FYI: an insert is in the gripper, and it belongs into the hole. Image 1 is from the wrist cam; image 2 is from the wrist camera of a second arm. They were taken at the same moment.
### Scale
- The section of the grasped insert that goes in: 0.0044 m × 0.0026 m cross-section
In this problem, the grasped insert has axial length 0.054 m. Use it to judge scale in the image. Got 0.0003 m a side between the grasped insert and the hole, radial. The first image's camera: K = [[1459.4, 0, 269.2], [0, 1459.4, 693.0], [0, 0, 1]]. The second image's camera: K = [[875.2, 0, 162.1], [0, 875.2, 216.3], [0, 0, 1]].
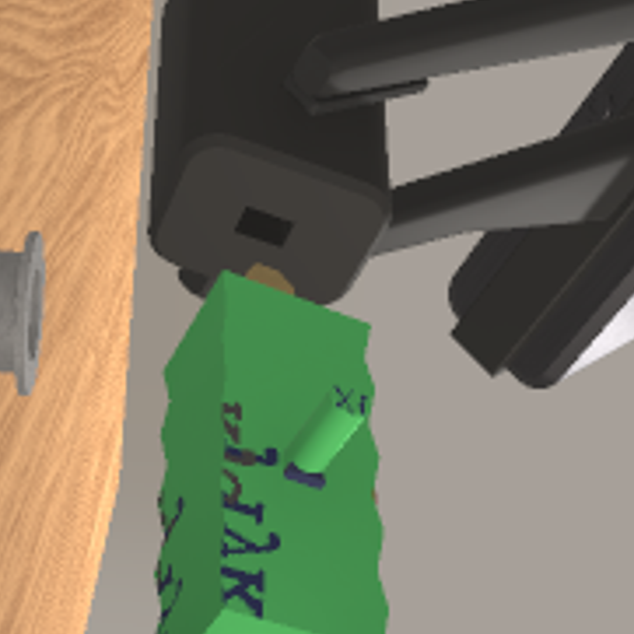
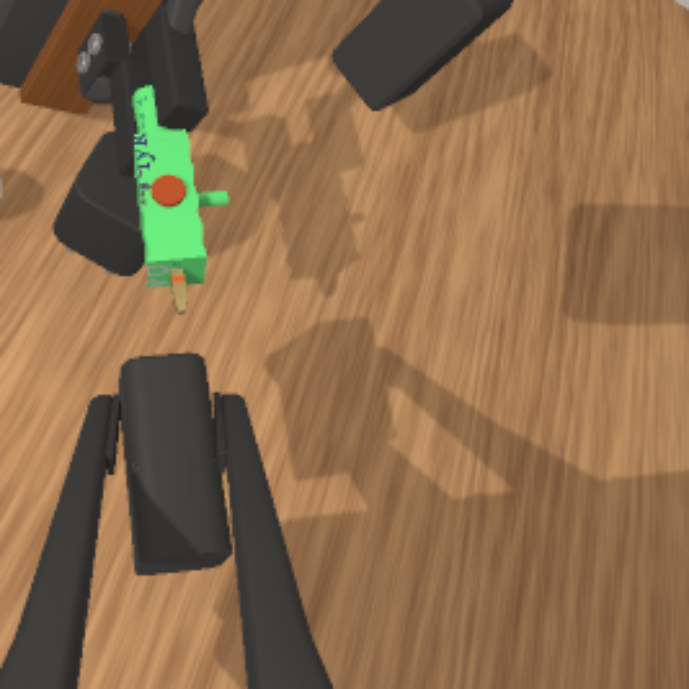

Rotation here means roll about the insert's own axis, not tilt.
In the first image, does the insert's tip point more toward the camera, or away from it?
away

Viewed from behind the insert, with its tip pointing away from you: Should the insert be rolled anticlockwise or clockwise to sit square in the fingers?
anticlockwise

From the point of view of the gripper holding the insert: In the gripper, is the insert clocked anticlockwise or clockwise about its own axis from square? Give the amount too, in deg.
26.2° clockwise
